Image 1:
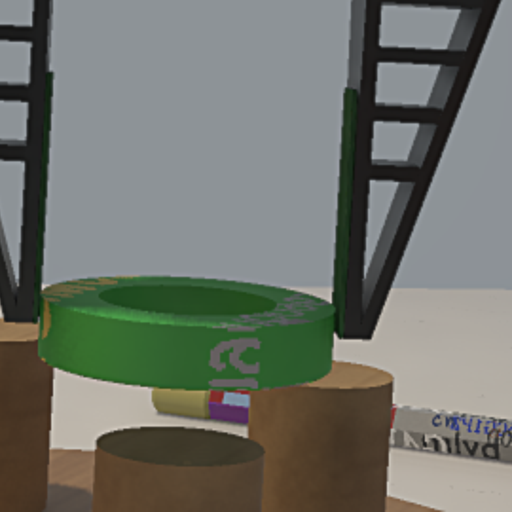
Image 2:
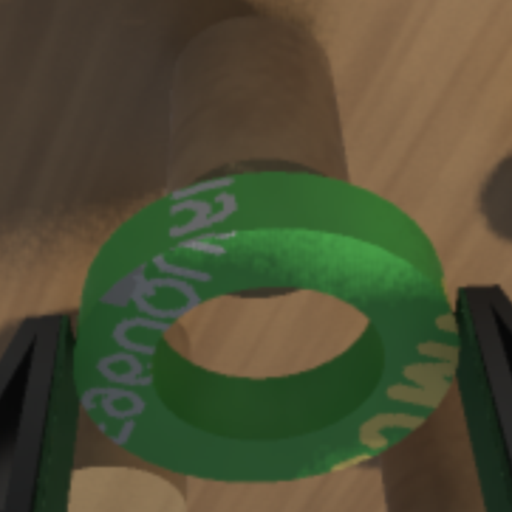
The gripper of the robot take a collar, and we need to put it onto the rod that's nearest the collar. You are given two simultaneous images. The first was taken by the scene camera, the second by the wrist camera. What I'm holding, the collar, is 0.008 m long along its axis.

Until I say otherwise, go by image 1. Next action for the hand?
It's lined up and straight, so guide it straight on.
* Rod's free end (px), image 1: [180, 445]
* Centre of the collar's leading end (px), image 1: [184, 360]
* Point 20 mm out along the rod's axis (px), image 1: [189, 297]
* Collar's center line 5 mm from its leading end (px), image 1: [186, 323]
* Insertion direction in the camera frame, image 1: [-0.06, 1.00, 0.06]
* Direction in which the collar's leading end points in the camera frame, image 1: [-0.06, 1.00, 0.05]
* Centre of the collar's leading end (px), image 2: [265, 306]
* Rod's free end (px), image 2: [260, 231]
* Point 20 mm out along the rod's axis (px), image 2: [268, 372]
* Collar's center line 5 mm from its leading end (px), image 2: [267, 343]
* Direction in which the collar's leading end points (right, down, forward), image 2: [-0.08, -0.54, 0.84]
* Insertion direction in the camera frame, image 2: [-0.08, -0.54, 0.84]
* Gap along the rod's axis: 12 mm
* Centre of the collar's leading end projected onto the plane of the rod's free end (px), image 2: [261, 230]
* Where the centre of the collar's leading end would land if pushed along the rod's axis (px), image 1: [179, 446]
